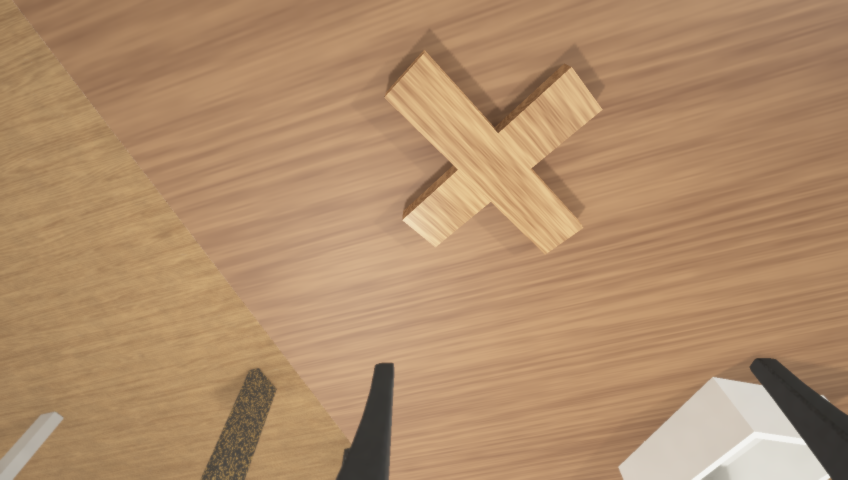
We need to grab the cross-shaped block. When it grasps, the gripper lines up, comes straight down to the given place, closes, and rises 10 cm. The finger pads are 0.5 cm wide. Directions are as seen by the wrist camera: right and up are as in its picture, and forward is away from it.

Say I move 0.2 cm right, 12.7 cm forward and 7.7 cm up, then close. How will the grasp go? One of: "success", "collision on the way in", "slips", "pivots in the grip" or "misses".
success

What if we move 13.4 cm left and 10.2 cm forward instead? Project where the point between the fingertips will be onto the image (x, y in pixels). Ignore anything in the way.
(240, 300)

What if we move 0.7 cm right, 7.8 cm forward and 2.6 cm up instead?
(520, 253)

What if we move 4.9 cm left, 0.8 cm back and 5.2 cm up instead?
(374, 153)

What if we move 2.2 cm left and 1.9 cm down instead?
(487, 440)

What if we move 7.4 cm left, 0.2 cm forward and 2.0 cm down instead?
(284, 438)

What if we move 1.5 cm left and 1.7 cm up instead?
(514, 297)

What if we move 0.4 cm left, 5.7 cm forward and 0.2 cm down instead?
(507, 323)

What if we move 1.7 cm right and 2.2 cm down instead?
(642, 453)
